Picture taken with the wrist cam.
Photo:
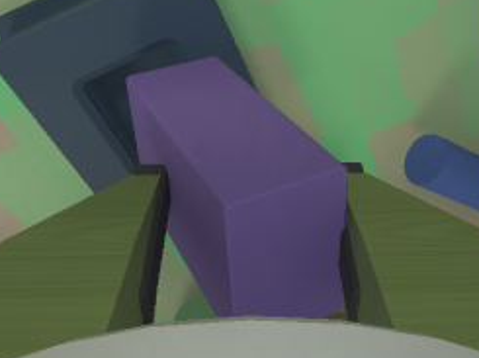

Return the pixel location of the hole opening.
(158, 119)

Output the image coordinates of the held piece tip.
(180, 128)

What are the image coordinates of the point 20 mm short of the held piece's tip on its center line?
(218, 174)

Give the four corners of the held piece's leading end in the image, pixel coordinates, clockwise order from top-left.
(124, 76), (217, 54), (227, 171), (145, 197)

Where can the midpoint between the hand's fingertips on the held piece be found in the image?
(248, 179)

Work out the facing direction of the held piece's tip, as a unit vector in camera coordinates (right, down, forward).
[-0.44, -0.43, 0.79]

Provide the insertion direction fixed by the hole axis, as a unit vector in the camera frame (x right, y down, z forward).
[-0.23, -0.56, 0.79]

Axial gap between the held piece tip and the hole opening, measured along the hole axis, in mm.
5 mm

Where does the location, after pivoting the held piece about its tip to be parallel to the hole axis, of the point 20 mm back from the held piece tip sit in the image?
(194, 189)

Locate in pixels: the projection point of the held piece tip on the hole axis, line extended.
(160, 131)

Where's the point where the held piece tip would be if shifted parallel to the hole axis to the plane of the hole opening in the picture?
(177, 116)

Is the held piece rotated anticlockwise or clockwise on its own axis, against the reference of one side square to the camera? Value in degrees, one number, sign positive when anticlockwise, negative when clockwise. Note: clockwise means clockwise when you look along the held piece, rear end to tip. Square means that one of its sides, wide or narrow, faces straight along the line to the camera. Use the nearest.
-27

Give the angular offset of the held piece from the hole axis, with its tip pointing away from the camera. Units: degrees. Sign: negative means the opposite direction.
+5

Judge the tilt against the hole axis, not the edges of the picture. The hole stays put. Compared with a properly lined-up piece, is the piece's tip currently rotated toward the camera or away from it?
The tip is rotated 5° away from the camera.

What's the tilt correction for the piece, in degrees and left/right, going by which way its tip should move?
14° right

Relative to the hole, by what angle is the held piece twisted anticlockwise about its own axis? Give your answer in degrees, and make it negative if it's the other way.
-21

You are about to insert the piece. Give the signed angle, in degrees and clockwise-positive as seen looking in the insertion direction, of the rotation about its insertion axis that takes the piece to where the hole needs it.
-21°
